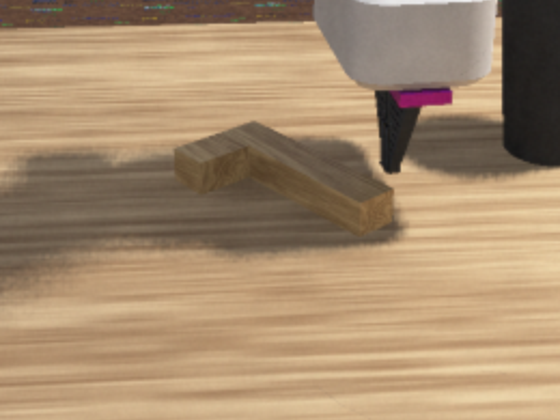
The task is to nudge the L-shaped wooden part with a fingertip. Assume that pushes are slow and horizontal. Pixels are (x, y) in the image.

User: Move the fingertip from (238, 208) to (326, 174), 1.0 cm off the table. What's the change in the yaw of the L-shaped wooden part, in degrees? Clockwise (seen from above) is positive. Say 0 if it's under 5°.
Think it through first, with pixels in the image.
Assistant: In the image, it goes mostly right.
The center of mass is at (281, 171).
The push's line passes below the center of mass.
Pushing right, below the center of mass, turns it counterclockwise.
Answer: -27
